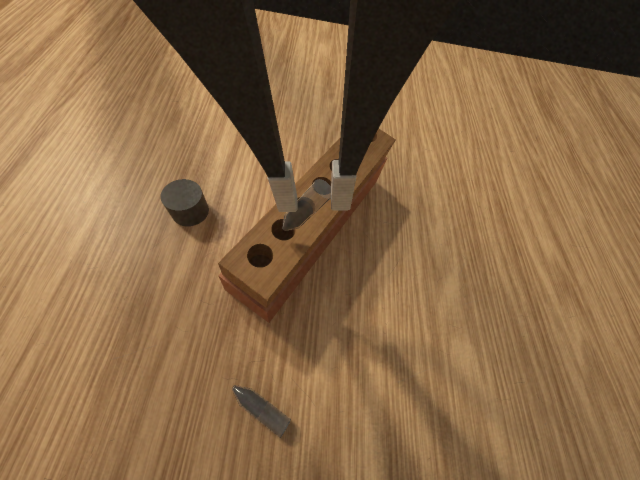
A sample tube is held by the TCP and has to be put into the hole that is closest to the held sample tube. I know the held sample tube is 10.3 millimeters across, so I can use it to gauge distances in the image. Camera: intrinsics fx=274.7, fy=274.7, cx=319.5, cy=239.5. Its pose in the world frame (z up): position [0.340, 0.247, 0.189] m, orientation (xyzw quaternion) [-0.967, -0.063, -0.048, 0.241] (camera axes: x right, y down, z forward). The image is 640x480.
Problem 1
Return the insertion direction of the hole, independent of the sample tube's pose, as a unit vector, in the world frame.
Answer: [-0.08, 0.04, -1.00]

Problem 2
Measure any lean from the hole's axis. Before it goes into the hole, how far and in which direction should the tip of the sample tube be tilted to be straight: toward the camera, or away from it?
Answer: 9.3° away from the camera

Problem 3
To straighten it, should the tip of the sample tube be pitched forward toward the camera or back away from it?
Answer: The tip should be pitched back away from the camera.

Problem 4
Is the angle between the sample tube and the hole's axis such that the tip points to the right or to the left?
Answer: left

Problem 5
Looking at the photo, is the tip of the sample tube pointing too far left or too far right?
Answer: It's pointing too far left.

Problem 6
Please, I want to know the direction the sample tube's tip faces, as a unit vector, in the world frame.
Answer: [-0.44, -0.11, -0.89]

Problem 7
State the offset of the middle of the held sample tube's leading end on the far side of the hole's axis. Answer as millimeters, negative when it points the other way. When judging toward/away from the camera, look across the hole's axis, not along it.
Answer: -3.3

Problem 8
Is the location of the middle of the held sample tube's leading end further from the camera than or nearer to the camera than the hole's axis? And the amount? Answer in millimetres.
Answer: nearer, 3.3 mm

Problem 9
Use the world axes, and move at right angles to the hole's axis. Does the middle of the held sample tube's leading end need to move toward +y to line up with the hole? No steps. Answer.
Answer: yes

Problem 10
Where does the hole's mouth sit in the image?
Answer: (283, 229)

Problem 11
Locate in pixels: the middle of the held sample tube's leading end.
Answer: (284, 228)

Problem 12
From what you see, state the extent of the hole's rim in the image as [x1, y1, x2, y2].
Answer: [271, 218, 295, 240]

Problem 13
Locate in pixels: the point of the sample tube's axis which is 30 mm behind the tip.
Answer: (315, 197)

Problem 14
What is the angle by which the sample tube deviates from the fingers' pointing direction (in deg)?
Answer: 36.1 degrees

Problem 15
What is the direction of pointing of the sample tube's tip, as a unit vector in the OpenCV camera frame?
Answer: [-0.56, 0.44, 0.70]

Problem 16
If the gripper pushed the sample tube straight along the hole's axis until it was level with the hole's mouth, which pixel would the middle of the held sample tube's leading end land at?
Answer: (283, 234)
